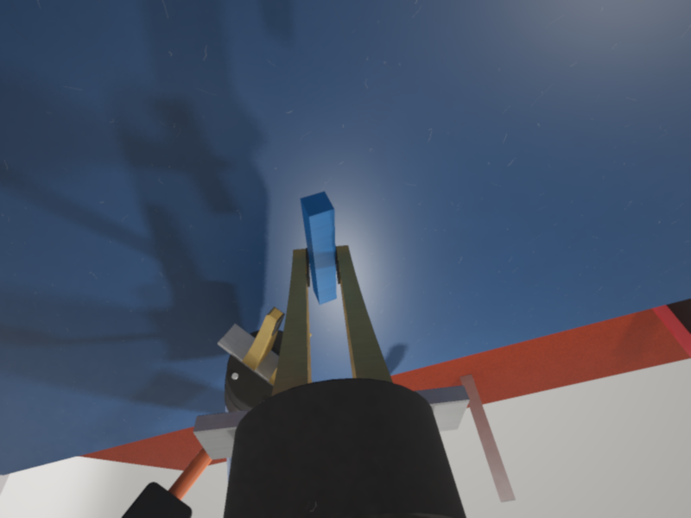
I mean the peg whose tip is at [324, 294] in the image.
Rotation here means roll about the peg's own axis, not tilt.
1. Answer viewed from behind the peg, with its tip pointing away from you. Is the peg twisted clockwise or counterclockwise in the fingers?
Counterclockwise
